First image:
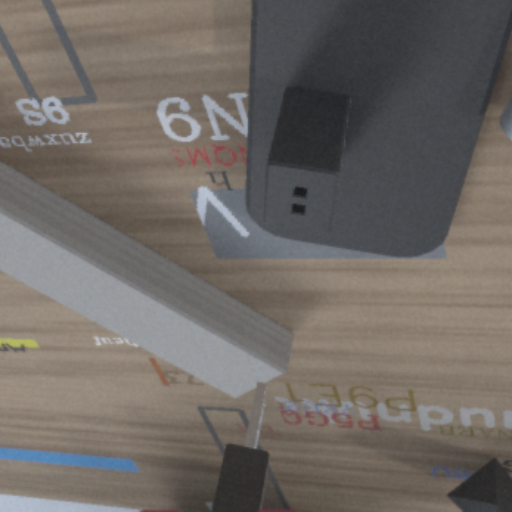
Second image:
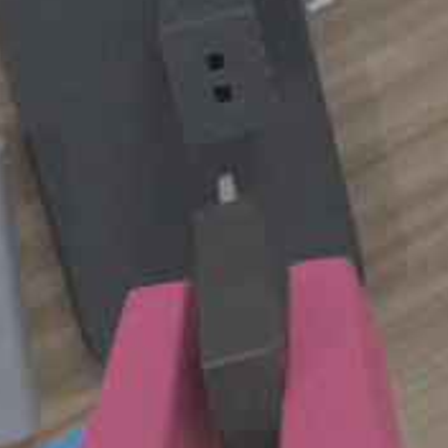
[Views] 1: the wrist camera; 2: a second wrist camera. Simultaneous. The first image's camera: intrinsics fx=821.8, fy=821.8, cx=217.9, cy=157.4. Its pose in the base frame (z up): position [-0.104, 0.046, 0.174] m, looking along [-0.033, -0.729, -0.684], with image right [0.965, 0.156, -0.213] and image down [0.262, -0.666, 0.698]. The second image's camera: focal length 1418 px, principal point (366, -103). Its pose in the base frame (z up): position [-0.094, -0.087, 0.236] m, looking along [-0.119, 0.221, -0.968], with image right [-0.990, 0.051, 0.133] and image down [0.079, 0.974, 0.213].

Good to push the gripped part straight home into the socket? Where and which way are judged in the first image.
Yes. It's lined up and straight, so slide it straight in.
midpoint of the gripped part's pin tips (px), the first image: (261, 392)
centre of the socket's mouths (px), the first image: (299, 201)
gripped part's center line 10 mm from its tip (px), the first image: (244, 477)
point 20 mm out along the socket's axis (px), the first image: (275, 322)
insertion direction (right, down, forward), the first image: [0.21, -0.70, 0.68]
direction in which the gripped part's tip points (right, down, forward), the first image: [0.21, -0.70, 0.68]
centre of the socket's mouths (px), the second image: (219, 79)
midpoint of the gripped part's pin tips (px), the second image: (231, 201)
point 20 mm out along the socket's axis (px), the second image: (227, 156)
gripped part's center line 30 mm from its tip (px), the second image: (251, 409)
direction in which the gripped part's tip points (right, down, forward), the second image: [-0.13, -0.21, 0.97]
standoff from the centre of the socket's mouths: 29.4 mm
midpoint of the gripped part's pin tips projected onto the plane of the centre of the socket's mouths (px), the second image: (219, 79)
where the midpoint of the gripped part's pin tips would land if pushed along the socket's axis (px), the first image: (299, 201)
